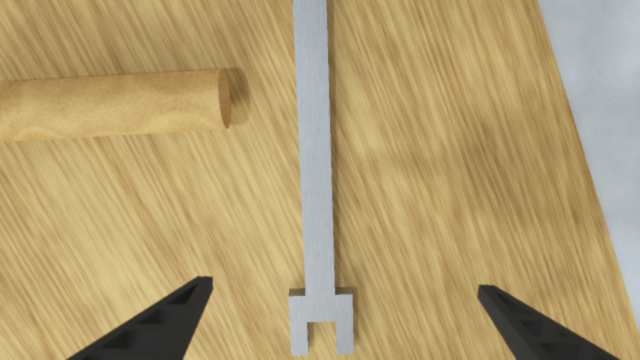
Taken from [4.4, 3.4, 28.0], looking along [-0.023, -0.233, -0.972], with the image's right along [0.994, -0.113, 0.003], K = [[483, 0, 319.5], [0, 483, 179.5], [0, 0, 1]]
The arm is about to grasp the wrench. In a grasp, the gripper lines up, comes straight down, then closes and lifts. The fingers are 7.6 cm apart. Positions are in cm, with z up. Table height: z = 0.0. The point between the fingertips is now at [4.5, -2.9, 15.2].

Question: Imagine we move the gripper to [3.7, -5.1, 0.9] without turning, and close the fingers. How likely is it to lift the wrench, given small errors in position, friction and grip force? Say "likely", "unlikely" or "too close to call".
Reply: too close to call

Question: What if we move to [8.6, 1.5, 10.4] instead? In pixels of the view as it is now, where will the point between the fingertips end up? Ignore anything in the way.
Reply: [439, 102]

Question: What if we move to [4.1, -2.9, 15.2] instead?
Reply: [333, 288]

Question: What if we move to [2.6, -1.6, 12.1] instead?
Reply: [282, 218]
